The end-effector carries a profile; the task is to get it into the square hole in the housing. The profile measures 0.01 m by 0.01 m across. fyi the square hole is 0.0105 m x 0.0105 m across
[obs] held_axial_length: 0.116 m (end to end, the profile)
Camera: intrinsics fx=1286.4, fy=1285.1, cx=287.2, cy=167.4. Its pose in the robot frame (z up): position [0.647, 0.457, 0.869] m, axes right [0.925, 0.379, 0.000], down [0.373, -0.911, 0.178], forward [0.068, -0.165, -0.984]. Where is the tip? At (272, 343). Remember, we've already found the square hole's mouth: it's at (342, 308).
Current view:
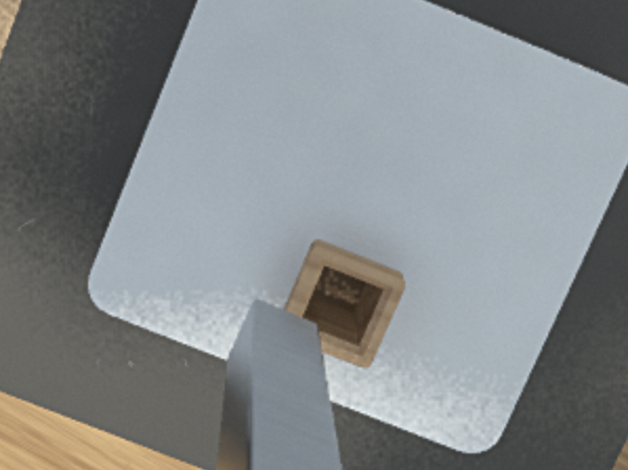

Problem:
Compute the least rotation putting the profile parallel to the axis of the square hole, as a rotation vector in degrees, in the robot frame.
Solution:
[3, 0, 0]
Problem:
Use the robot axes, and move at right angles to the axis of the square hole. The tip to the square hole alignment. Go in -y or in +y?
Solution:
+y
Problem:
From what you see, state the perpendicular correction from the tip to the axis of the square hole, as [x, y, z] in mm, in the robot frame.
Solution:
[11.2, 1.2, 0.0]
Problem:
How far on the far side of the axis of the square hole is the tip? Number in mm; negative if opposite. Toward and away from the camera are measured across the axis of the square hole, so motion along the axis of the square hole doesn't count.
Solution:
-3.7
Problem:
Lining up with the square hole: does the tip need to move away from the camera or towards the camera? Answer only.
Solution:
away
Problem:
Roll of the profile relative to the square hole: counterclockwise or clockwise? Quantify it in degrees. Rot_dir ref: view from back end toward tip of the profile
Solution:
clockwise, 1.6 degrees
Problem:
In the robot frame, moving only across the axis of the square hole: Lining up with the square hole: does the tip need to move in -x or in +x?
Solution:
+x
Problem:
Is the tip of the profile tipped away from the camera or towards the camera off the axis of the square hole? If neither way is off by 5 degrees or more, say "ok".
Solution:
ok
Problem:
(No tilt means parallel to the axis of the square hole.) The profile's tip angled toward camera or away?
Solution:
away
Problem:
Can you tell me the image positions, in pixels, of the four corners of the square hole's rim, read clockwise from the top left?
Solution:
(324, 267), (384, 290), (359, 348), (299, 325)
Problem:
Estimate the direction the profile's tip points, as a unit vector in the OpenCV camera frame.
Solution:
[-0.02, -0.13, 0.99]
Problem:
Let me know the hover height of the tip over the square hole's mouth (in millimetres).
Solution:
27.7 mm
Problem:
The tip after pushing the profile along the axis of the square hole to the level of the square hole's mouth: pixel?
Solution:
(274, 289)
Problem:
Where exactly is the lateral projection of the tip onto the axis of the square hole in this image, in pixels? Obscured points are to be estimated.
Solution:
(350, 364)
